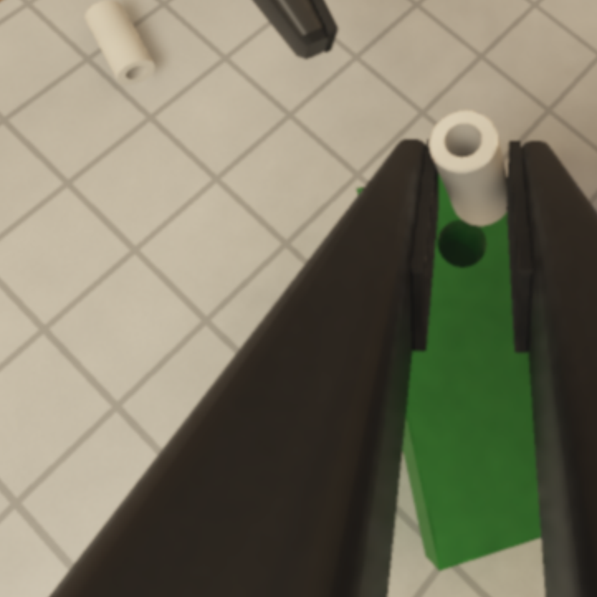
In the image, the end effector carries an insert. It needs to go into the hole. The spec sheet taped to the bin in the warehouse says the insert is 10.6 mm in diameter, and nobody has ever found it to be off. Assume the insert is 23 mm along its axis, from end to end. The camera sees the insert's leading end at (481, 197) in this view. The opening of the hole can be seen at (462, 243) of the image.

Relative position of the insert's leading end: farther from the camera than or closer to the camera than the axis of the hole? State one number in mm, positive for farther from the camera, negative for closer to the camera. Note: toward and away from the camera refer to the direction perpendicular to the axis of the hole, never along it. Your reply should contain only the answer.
-1.8
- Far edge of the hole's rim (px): (470, 221)
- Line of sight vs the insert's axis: 23°
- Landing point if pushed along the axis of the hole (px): (462, 251)
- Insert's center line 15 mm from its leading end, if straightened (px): (493, 165)
